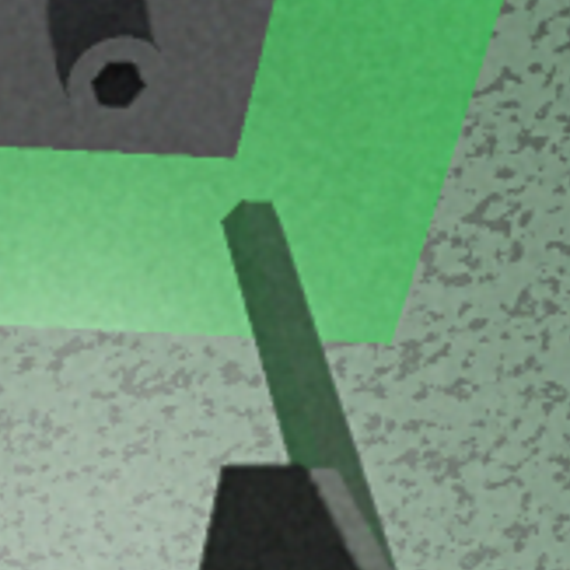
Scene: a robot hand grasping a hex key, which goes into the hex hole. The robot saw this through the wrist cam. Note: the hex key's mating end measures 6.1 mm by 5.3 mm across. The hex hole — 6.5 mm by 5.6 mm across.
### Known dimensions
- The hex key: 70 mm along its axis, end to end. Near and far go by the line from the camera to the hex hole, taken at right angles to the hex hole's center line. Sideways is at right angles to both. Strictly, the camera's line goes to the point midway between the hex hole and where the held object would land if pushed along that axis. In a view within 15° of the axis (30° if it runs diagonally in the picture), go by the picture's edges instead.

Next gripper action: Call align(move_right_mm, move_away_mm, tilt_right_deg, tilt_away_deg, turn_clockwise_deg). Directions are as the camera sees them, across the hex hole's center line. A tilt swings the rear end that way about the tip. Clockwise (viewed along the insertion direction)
align(-5.5, -4.1, 7, -3, 3)

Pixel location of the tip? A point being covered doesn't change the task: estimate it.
(250, 220)

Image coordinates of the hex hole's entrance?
(118, 84)

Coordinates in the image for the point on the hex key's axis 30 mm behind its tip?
(308, 409)

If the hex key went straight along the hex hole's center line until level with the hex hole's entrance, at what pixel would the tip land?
(174, 87)

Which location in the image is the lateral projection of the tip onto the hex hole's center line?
(184, 216)

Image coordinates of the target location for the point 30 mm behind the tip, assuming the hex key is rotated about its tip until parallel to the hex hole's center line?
(342, 381)
